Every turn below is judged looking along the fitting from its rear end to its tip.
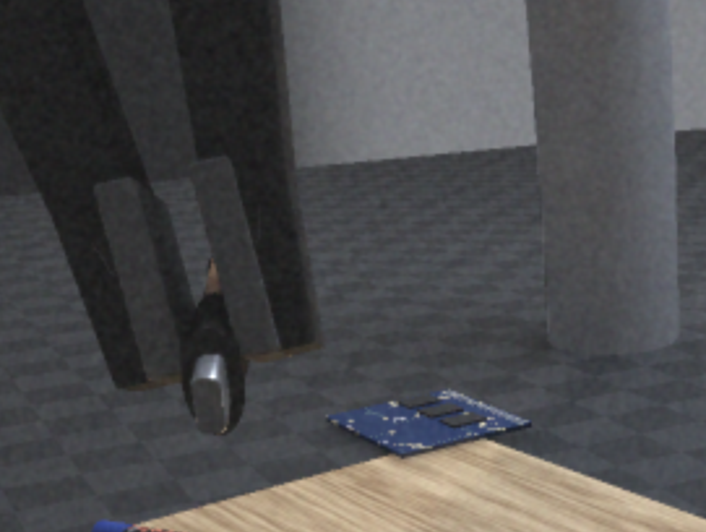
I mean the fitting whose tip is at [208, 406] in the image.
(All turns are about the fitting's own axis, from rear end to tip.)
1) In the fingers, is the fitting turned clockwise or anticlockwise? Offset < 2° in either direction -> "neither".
Anticlockwise

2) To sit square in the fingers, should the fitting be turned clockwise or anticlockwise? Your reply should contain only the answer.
Clockwise
